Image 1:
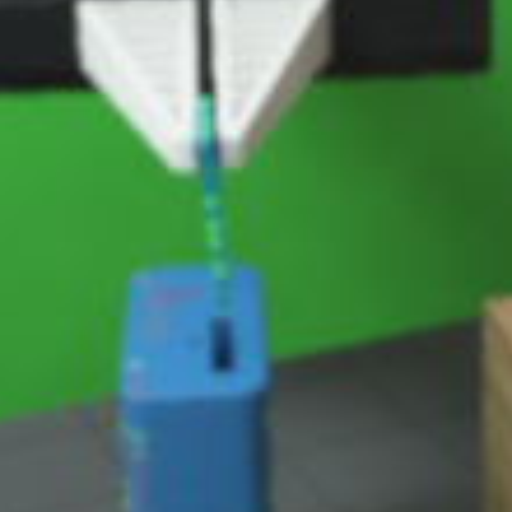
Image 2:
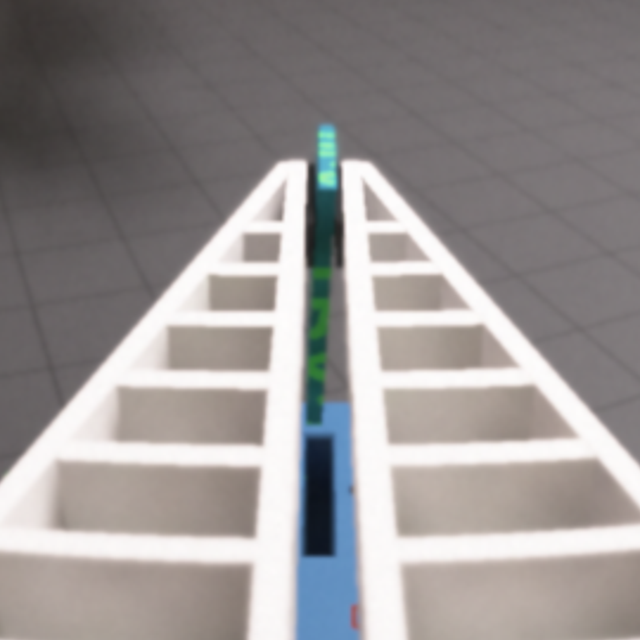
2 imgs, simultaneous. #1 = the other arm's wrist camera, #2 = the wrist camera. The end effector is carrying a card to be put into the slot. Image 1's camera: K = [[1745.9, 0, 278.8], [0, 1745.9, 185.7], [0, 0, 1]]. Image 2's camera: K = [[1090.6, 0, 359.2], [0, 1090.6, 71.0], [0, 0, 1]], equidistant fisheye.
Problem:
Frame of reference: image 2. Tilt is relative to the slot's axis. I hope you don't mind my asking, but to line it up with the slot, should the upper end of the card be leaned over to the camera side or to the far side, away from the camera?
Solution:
Camera side
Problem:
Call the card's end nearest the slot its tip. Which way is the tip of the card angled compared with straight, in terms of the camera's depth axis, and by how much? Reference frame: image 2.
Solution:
Toward the camera, 3°
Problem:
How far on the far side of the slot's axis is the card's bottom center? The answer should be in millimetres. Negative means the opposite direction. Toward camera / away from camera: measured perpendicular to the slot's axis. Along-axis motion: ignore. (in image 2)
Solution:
6.8
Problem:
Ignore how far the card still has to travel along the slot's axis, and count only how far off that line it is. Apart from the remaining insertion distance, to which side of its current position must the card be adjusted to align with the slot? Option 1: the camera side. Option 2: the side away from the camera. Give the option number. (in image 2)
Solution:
1
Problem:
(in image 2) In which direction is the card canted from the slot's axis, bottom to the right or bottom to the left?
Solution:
left
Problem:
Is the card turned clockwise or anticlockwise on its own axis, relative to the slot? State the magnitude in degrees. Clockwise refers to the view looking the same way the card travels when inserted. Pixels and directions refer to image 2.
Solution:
0°
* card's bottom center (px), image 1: (222, 285)
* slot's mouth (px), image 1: (223, 342)
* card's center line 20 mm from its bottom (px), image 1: (211, 183)
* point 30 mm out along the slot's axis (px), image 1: (216, 190)
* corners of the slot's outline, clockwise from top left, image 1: (212, 315), (233, 314), (235, 370), (212, 371)
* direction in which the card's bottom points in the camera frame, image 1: [0.09, 0.92, 0.38]
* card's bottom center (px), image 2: (314, 378)
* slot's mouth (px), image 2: (317, 490)
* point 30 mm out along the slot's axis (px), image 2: (315, 302)
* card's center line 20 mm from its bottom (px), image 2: (321, 243)
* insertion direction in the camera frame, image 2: [-0.01, 0.95, 0.31]
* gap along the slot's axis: 14.2 mm
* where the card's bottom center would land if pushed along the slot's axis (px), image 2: (315, 460)
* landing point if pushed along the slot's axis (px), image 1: (225, 356)
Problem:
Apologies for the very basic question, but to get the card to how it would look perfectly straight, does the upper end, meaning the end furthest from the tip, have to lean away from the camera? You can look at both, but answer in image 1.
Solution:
Yes
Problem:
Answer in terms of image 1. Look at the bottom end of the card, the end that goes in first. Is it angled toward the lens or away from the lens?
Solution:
away
